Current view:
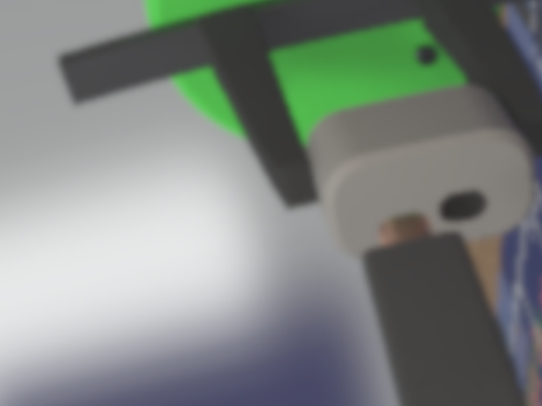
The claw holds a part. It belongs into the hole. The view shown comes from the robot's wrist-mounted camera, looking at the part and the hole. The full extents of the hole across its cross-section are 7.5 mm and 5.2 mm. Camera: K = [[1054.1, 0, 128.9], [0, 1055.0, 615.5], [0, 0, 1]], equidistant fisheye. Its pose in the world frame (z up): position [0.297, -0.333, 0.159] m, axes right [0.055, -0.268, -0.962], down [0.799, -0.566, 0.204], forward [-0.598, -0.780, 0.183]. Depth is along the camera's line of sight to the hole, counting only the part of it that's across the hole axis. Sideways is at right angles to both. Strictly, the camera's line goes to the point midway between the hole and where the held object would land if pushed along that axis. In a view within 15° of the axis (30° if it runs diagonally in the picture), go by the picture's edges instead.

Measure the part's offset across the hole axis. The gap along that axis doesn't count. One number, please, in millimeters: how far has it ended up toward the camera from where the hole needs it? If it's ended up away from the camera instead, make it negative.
+16.1 mm

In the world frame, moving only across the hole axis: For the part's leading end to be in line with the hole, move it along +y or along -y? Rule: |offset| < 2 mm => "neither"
-y

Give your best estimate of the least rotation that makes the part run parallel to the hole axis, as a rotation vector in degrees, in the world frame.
[0, 3, 1]

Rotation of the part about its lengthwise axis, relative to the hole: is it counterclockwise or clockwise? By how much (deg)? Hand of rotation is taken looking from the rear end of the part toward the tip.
2° counterclockwise

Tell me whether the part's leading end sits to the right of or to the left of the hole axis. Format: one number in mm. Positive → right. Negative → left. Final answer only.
-8.4

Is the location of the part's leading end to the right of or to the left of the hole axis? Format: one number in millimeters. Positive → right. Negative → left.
-8.4
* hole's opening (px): (462, 206)
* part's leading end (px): (404, 228)
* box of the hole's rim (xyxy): [438, 189, 487, 222]
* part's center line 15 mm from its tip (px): (429, 302)
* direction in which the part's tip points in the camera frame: [0.00, -0.82, 0.58]
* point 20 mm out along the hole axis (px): (504, 286)
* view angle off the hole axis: 36°
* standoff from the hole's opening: 21.2 mm
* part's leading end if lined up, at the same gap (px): (506, 291)
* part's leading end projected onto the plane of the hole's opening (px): (367, 146)
